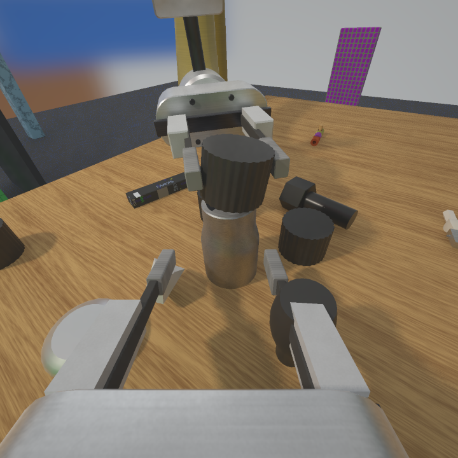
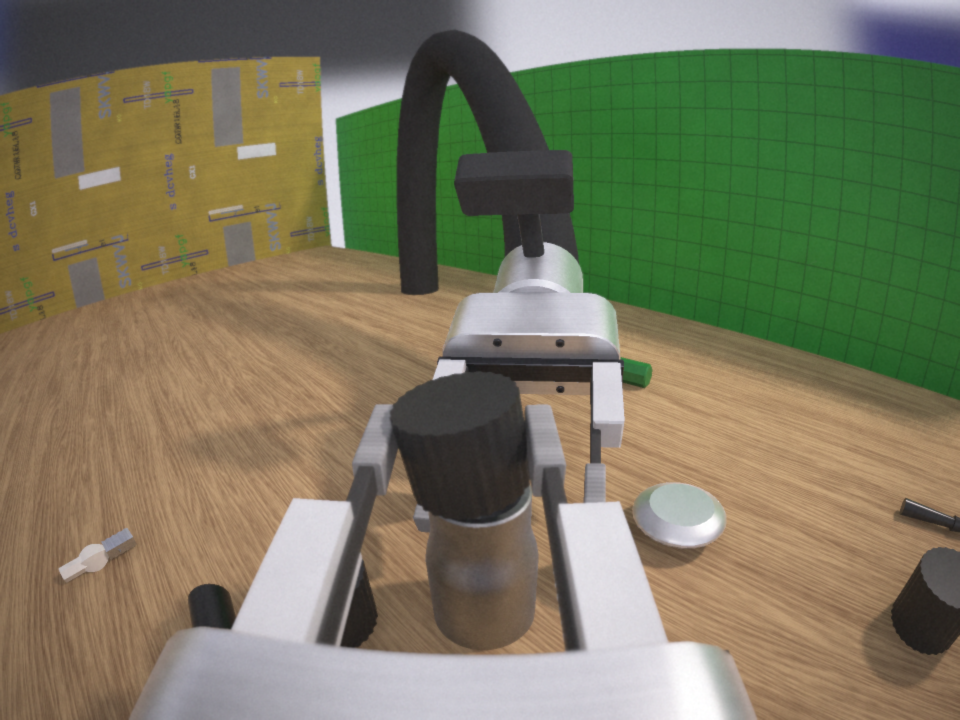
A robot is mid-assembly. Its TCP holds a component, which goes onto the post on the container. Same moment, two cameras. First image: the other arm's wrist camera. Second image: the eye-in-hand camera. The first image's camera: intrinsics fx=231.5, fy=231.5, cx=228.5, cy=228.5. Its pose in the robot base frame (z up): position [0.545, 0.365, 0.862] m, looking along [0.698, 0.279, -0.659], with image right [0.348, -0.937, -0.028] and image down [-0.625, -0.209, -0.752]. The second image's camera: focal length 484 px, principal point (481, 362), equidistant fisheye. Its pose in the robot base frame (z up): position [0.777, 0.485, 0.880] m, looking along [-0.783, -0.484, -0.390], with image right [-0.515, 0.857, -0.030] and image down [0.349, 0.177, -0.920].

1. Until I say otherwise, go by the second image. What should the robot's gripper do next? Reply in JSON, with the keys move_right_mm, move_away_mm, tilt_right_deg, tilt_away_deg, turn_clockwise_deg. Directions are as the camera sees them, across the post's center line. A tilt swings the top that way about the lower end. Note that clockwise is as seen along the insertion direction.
{"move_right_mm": 2.2, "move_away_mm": 0.1, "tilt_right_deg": 8, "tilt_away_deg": -1, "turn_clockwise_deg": 0}
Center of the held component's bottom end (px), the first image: (231, 194)
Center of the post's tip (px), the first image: (228, 201)
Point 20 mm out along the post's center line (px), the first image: (227, 173)
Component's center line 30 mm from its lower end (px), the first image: (238, 149)
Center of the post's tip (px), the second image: (479, 490)
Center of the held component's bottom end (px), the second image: (472, 479)
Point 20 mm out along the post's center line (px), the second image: (477, 442)
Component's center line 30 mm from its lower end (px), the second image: (454, 403)
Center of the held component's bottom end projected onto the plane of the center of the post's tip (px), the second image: (472, 490)
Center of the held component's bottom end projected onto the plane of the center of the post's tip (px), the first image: (231, 200)
